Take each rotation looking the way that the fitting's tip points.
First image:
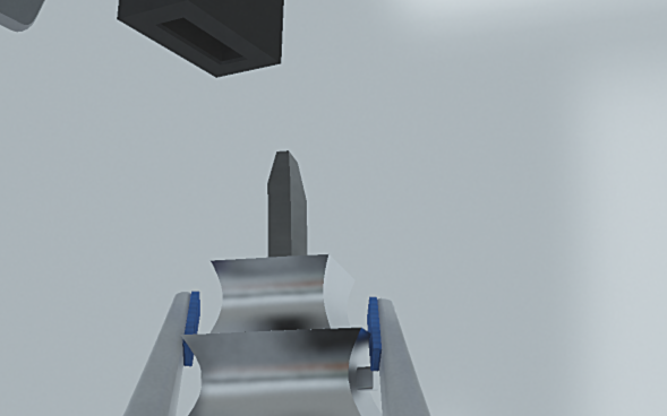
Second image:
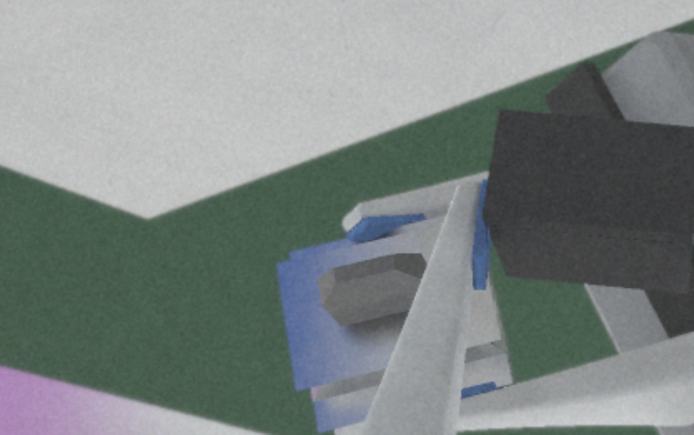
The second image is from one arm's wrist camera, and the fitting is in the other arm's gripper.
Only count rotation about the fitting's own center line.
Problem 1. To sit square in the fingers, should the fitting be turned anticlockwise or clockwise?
Clockwise

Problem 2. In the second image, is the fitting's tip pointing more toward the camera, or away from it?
Toward

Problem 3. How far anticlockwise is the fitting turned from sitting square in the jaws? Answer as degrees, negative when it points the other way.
13
